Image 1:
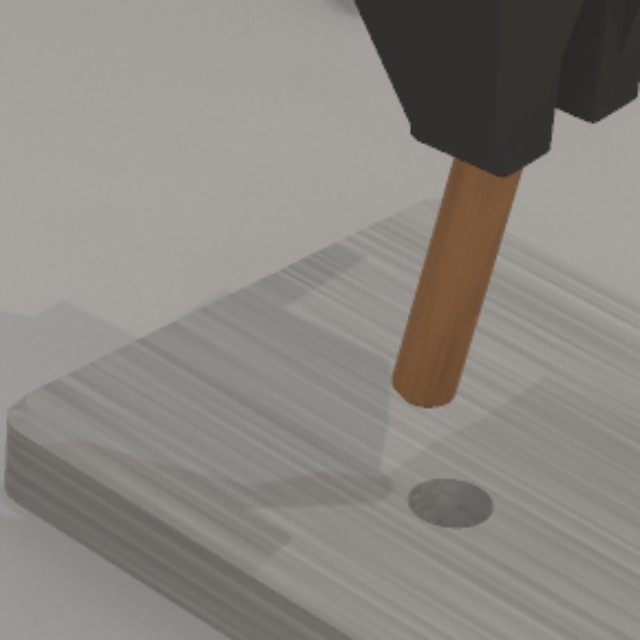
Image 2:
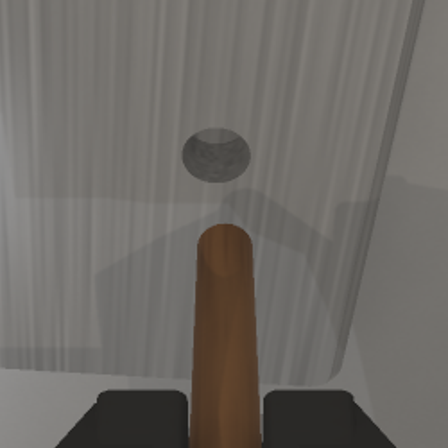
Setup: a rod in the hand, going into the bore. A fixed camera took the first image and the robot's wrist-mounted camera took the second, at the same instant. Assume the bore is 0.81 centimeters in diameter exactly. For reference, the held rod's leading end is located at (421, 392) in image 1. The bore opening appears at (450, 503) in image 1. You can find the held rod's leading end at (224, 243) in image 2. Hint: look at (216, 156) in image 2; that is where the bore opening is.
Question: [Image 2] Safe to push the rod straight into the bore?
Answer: No. Swing the rod's rear end 9 deg farther from the camera, pivoting on its tip. Move the rod 1.1 mm left and 3.9 mm closer to the camera. Then guide it straight in.
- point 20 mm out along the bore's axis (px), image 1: (471, 323)
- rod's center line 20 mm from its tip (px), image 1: (471, 222)
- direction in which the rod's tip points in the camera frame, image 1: [-0.19, 0.76, 0.62]
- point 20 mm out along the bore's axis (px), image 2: (214, 271)
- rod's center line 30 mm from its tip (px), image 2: (225, 425)
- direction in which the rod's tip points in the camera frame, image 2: [0.00, -0.47, 0.88]
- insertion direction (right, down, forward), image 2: [0.00, -0.61, 0.79]
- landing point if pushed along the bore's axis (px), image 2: (224, 182)
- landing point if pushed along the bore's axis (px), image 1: (410, 490)

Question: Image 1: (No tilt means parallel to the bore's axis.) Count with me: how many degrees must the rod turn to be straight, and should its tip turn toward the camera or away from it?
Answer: 5 degrees, toward the camera.

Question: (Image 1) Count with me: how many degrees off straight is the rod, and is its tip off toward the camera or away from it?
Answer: 5 degrees, away from the camera.
